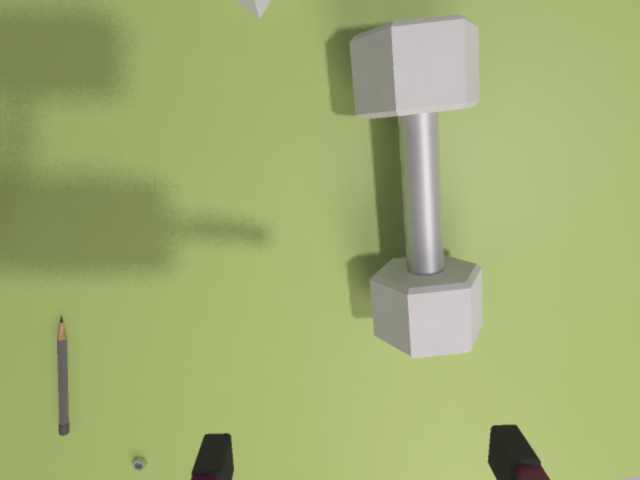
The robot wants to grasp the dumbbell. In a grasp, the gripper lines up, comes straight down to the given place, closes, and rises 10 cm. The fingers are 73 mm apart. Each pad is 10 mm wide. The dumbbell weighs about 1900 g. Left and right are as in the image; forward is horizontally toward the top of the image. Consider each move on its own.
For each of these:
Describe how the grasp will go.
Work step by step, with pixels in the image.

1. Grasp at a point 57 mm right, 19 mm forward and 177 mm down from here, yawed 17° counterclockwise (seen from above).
Open fingertips: (367, 248) and (474, 214)
Their height above the table: 28 mm
Way in: clear.
The fingers overlap it by 17 mm from their tips.
Width at the pads: 26 mm
Once gripped, the pads press on it about 10° from head-on.
Weight: about 1900 g
Center of mass: (421, 194), 25 mm horizontally from the middle of where it's gripped
That's more twist than the pads can resist.
Answer: It swings in the fingers, since they grip too far from its center of mass.

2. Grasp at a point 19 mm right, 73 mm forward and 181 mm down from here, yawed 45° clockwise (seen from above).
Open fingertips: (321, 106) and (403, 186)
Their height above the table: 24 mm
Way in: a finger hits the dumbbell at (425, 192).
Answer: A finger hits the dumbbell on the way in.
